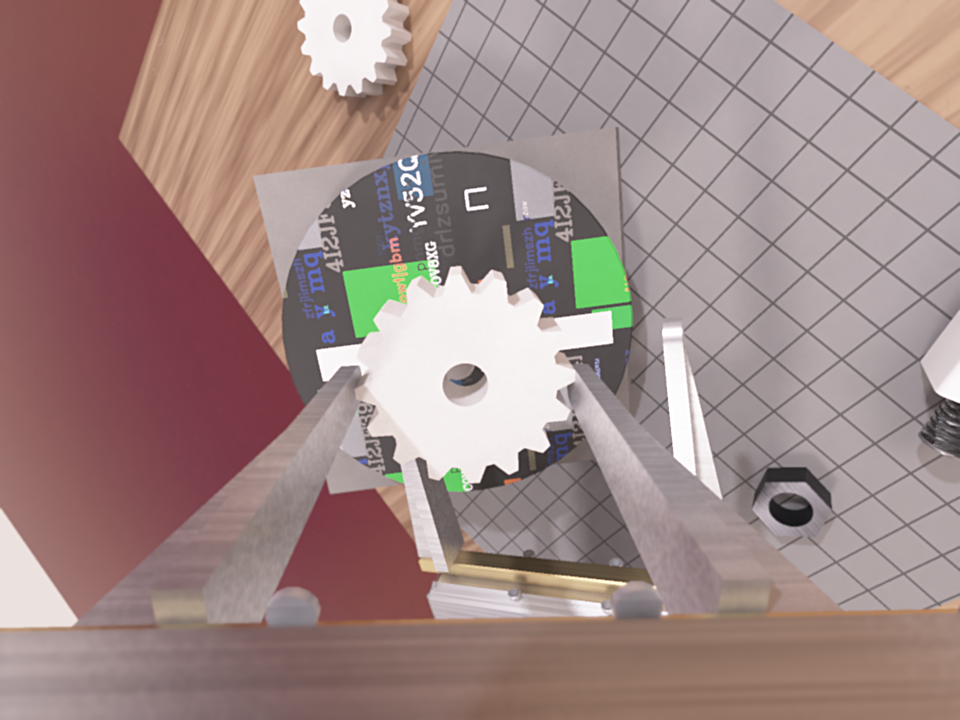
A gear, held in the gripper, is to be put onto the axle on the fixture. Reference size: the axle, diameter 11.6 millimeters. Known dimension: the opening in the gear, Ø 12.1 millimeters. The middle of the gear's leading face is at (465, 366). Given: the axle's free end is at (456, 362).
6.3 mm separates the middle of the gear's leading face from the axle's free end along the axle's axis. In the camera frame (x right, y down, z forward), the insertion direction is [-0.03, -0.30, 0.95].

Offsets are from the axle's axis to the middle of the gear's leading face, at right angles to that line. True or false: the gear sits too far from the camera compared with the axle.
False
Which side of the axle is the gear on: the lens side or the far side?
the lens side
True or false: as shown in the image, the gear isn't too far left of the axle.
True
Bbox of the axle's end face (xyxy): [439, 346, 472, 378]
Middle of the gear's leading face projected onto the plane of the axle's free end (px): (465, 359)
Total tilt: 0°
